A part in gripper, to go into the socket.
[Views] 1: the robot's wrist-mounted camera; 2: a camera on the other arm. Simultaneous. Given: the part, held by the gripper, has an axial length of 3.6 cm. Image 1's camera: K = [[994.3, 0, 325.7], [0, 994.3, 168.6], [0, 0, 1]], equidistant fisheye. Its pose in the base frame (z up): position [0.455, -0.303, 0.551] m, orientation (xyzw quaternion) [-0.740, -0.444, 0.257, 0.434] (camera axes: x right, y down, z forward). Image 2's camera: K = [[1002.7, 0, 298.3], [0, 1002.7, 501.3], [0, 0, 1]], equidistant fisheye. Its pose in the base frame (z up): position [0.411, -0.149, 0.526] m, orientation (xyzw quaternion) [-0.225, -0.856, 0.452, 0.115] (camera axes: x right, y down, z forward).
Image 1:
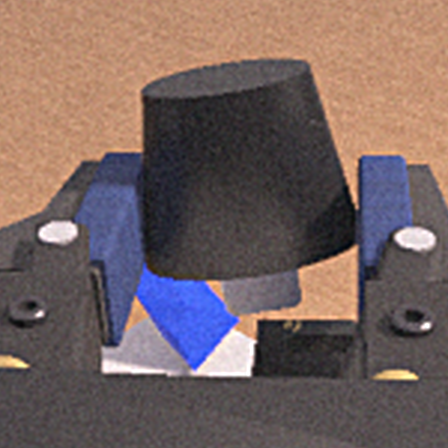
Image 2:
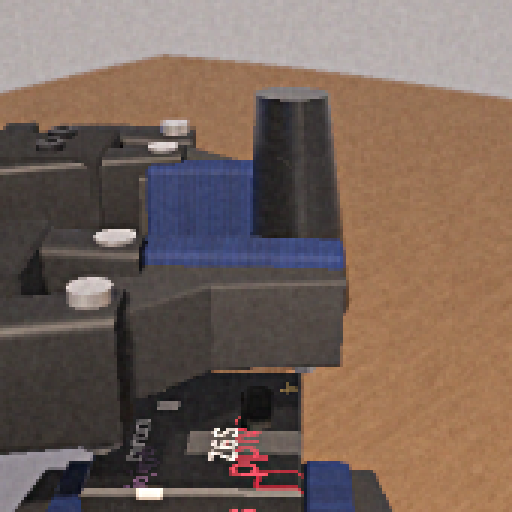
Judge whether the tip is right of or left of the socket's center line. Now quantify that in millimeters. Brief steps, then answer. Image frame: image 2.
Tip at (300, 360), socket at (256, 406)
Gap along the axis ≈ 2.1 mm
Pushed straight in, it lands at (300, 374)
Its miss has a component of 44.6 px right
Scale that way ≈ 7.48 px/mm
Offset = 44.6 / 7.48 = 6.0 mm
So: right, 6.0 mm
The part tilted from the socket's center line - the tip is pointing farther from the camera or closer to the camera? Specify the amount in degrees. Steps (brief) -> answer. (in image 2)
If it were straight, the part would be seen about 64° from end-on
It's seen about 70° from end-on
Its tail end leans 70 - 64 = 6° farther from the camera, so its tip points closer to the camera
So: closer, 6 degrees
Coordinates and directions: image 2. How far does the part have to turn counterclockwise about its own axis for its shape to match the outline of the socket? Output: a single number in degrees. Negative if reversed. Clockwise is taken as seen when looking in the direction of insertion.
-8
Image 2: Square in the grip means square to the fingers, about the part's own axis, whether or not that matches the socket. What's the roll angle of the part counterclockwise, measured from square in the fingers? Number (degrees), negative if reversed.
8
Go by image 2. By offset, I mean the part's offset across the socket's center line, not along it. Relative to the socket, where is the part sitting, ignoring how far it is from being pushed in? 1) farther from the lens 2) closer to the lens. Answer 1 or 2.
1
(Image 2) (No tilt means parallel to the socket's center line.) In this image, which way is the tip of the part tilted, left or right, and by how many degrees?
Right, 2 degrees
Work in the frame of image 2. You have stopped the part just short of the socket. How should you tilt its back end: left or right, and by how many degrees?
Right, 2°
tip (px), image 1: (264, 305)
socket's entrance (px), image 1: (328, 343)
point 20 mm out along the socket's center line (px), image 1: (329, 222)
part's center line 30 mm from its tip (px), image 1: (232, 122)
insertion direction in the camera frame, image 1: [0.00, 0.88, 0.48]
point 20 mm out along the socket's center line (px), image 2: (254, 262)
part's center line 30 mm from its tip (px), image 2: (293, 142)
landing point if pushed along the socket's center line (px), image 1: (264, 317)
